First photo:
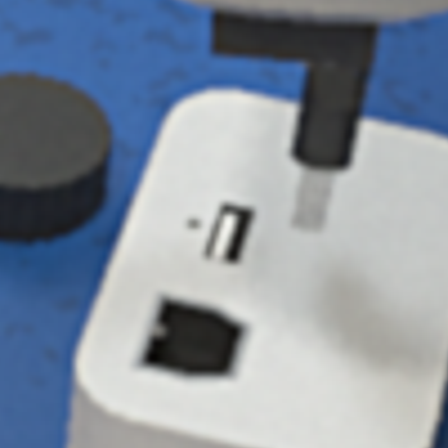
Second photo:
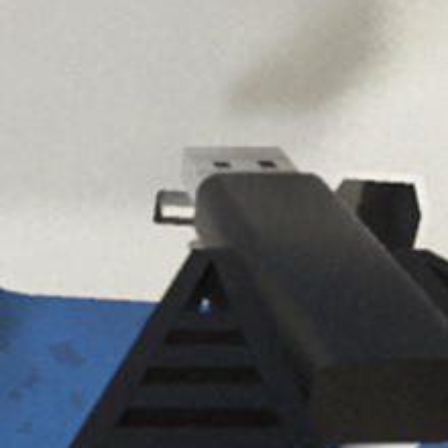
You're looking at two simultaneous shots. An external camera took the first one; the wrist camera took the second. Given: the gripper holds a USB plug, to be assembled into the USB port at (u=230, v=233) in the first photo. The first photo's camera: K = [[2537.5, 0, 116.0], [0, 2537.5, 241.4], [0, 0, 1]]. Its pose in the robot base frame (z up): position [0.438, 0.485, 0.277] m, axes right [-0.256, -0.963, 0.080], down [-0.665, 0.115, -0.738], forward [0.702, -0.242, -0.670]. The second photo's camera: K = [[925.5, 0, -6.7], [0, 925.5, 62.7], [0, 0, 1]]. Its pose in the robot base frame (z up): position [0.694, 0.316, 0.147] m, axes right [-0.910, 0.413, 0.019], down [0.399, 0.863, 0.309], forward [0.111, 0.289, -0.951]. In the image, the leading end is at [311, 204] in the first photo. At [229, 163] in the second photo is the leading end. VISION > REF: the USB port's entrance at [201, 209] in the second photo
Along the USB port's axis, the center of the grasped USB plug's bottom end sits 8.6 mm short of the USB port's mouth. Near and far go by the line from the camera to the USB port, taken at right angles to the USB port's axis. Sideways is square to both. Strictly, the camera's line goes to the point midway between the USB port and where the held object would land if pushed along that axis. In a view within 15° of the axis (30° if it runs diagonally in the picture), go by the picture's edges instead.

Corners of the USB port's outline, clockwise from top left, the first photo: [221, 201], [256, 209], [238, 265], [202, 257]
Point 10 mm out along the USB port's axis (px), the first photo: [237, 180]
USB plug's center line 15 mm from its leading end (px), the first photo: [327, 122]
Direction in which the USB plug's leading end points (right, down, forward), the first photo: [-0.09, 0.73, 0.68]
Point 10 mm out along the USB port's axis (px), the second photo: [219, 246]
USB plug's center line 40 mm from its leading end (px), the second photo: [362, 358]
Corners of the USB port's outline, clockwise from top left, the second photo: [157, 189], [250, 195], [244, 230], [152, 224]
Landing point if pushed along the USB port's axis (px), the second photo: [212, 135]
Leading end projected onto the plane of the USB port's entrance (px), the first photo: [303, 249]

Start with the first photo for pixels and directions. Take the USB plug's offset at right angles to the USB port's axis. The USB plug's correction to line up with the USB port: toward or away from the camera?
Away

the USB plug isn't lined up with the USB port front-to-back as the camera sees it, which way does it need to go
back, away from the camera

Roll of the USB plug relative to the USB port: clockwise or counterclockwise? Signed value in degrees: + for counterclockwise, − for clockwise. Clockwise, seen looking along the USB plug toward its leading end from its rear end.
4

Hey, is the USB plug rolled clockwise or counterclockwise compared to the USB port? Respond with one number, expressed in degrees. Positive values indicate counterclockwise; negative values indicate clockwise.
4

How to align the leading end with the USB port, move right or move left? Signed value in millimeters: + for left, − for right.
10.7

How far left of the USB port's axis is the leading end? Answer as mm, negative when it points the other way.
-10.7

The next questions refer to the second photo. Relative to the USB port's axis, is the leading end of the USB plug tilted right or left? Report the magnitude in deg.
Left, 1°
